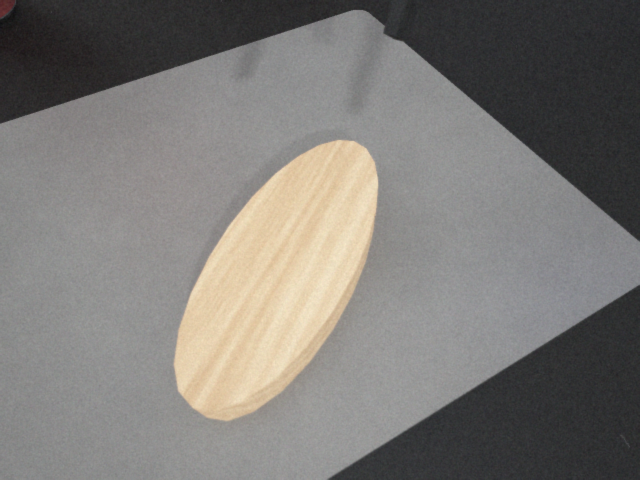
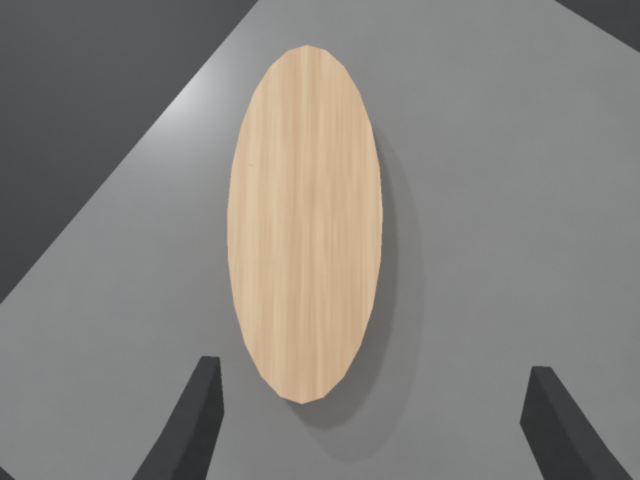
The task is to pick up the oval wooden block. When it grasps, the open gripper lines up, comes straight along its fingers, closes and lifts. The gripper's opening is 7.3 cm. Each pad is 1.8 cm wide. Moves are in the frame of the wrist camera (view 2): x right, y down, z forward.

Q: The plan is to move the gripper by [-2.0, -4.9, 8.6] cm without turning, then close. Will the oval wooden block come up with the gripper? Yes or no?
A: Yes
